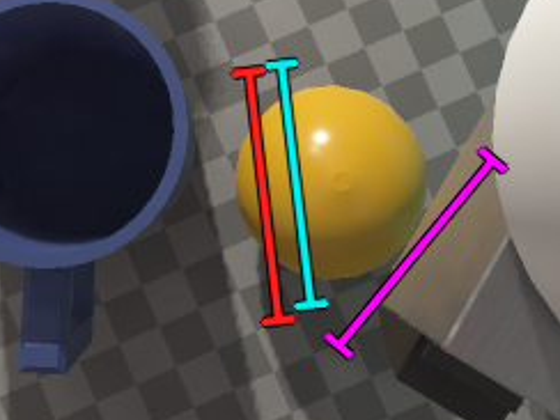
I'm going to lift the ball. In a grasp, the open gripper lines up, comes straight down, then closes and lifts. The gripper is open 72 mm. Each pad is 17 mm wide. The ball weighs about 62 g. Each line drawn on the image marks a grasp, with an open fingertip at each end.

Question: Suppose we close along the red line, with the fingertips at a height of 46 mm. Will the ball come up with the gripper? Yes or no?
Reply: No
